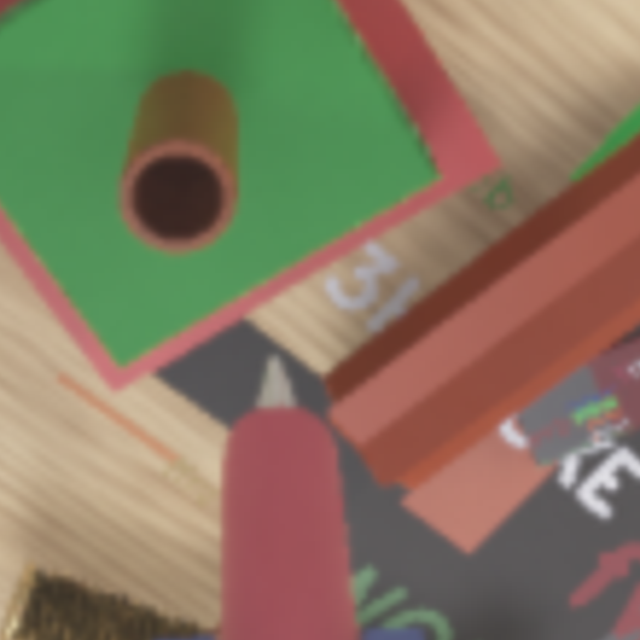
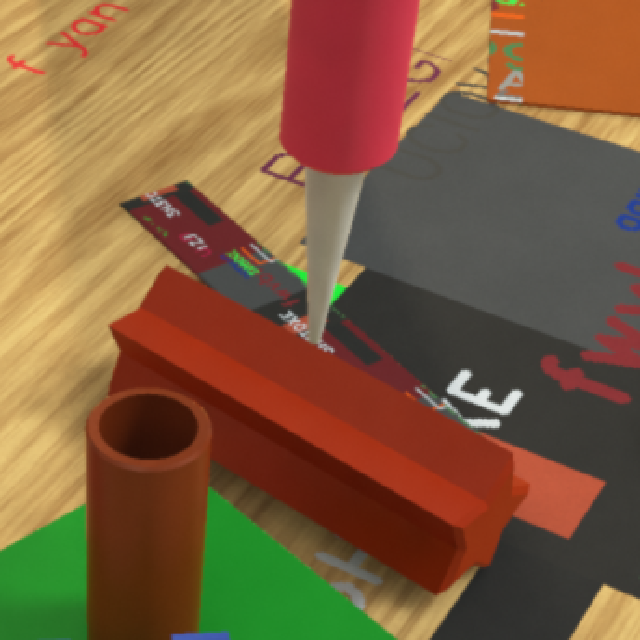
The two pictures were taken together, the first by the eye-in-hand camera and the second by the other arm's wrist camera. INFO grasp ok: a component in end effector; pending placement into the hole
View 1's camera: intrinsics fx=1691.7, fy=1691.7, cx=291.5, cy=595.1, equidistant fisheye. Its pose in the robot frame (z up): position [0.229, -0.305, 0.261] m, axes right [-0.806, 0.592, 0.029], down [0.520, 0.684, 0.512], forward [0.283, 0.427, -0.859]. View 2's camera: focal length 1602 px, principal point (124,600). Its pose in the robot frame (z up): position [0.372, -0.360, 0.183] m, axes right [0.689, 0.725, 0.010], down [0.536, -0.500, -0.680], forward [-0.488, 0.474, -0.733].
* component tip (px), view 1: (274,363)
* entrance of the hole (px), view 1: (177,197)
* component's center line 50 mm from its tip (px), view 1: (284,556)
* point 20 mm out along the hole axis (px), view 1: (171,250)
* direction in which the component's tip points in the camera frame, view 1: [-0.03, -0.51, 0.86]
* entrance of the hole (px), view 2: (148,426)
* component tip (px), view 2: (314,340)
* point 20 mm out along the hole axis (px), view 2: (152,282)
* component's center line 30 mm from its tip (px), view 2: (341,116)
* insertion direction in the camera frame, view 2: [-0.01, 0.68, 0.73]
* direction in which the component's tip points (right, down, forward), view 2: [-0.01, 0.68, 0.73]
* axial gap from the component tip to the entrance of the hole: 1 mm
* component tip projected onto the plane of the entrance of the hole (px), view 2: (313,348)
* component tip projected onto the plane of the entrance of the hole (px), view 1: (274,359)

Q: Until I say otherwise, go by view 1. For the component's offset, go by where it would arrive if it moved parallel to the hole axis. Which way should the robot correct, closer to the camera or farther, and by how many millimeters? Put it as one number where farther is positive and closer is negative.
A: -21 mm

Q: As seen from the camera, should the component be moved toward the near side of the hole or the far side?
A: near

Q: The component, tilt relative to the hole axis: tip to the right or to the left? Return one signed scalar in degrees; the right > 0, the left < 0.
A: 0

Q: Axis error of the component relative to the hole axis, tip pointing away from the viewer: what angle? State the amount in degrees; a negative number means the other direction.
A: 0

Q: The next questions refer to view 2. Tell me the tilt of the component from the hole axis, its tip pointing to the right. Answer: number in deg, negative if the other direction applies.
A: 0
